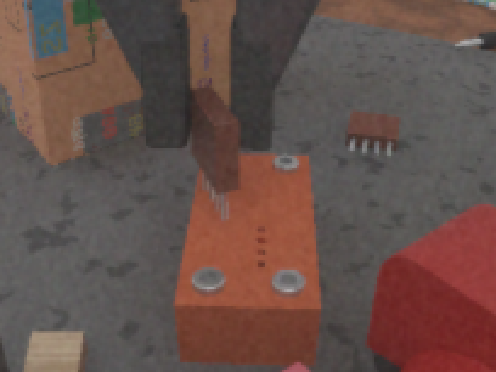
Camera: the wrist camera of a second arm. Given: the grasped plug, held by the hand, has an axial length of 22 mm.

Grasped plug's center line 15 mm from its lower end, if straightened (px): (213, 136)
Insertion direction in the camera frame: [-0.02, 0.85, 0.52]

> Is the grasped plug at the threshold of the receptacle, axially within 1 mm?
No

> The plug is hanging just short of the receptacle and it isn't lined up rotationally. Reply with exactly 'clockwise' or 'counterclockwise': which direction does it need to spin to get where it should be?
clockwise

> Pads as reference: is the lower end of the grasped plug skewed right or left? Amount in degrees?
0°

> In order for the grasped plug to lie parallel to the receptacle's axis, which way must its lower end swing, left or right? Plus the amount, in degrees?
0°
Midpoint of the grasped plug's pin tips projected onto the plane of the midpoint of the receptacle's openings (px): (216, 220)

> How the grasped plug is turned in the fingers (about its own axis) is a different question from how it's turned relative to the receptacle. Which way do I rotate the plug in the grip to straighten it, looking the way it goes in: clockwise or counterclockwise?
clockwise
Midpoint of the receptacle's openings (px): (261, 245)

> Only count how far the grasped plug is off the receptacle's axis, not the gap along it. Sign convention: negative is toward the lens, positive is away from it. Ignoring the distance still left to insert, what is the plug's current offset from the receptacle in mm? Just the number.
8

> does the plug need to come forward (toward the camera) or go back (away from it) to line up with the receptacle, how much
forward, 8 mm
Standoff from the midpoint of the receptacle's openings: 4 mm
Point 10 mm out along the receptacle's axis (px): (262, 202)

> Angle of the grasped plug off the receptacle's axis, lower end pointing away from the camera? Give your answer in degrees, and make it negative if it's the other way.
+1
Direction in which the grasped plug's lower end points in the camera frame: [-0.02, 0.84, 0.54]
